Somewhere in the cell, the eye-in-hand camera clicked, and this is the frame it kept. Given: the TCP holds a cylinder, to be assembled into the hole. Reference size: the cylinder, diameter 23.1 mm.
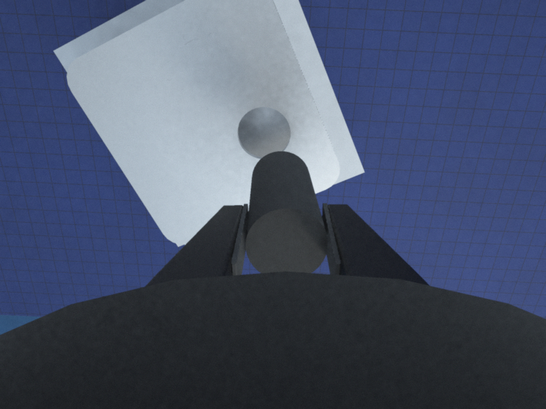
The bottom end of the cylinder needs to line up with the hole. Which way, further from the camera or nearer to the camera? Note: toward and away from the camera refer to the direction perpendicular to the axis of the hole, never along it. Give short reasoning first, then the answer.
Tip at [280, 179], hole at [263, 133]
Gap along the axis ≈ 28.1 mm
Pushed straight in, it lands at [281, 156]
Its miss has a component of 21.2 px further from the camera
Scale that way ≈ 2.13 px/mm
Offset = 21.2 / 2.13 = 10.0 mm
Final answer: nearer

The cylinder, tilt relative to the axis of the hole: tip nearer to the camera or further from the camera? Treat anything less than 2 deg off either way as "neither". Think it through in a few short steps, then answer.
If it were straight, the cylinder would be seen about 22° from end-on
It's seen about 21° from end-on
Its tail end leans 22 - 21 = 1° nearer to the camera, so its tip points further from the camera
Final answer: neither

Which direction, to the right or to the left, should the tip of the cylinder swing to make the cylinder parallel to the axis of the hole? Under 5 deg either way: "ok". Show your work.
Tip at [280, 179]
50 mm back along its center line: [286, 240]
If it were straight, that would be at [279, 243]
The difference has a component of 6.3 px to the right
At about 3.5 px/mm, that's 6.3 / 3.5 = 1.8 mm
Its tail end leans asin(1.8 / 50) = 2° that way, so its tip points to the left
Final answer: ok

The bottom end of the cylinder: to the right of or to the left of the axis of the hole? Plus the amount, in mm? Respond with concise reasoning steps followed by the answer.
Tip at [280, 179], hole at [263, 133]
Gap along the axis ≈ 28.1 mm
Pushed straight in, it lands at [281, 156]
Its miss has a component of 19.0 px to the right
Scale that way ≈ 2.2 px/mm
Offset = 19.0 / 2.2 = 8.6 mm
Final answer: 8.6 mm right
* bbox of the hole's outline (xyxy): [237, 107, 290, 159]
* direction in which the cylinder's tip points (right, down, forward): [-0.01, -0.41, 0.91]
